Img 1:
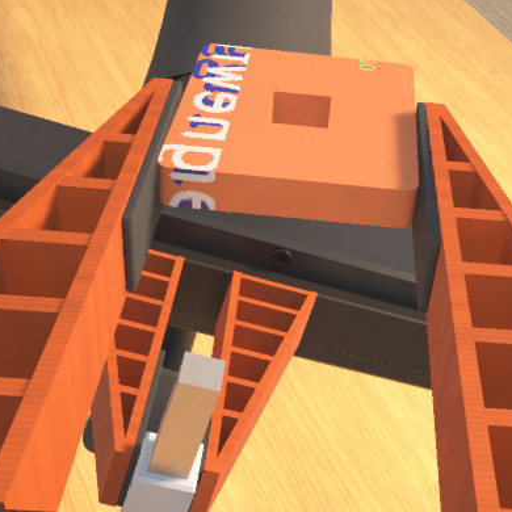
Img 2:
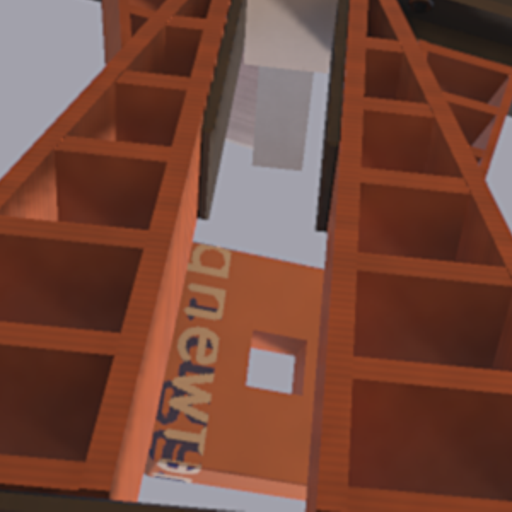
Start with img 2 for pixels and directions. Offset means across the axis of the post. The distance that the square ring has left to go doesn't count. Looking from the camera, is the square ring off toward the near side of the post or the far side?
Near side

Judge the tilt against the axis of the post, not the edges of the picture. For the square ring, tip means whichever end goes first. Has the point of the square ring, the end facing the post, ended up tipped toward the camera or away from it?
Toward the camera

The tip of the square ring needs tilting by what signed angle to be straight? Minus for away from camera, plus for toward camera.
-5.9°

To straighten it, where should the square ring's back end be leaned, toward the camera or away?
It should be leaned toward the camera.

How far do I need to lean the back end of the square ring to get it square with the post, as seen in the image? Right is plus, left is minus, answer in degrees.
13.7°

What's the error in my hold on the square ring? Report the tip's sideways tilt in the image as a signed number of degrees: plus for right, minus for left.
13.7°

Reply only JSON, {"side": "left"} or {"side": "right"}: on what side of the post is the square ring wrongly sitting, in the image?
{"side": "right"}
